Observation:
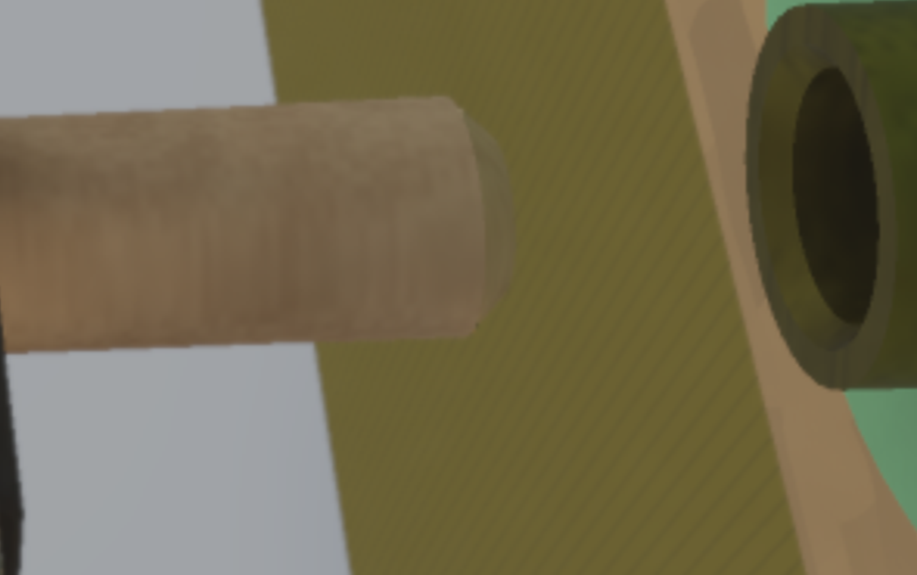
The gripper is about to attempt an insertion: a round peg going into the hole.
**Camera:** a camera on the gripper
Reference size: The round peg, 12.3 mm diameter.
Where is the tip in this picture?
[492, 214]
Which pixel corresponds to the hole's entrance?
[815, 196]
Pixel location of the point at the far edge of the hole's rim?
[769, 198]
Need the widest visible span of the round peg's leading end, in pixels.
162 px
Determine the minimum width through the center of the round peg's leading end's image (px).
42 px
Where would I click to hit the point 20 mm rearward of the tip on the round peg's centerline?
[97, 231]
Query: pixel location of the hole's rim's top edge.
[803, 68]
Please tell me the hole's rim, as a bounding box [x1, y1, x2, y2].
[767, 68, 868, 325]
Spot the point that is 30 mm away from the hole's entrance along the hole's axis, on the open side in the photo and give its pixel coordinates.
[213, 220]
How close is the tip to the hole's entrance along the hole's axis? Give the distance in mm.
15.9 mm
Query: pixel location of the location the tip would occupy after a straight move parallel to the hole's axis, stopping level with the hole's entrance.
[815, 201]
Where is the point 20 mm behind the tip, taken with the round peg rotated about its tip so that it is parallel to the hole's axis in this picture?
[97, 230]
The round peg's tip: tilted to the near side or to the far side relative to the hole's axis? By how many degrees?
0 degrees
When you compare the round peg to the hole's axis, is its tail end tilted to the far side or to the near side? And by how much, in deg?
0 degrees
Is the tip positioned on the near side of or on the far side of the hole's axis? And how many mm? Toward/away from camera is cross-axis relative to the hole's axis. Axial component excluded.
Far side, 0.1 mm
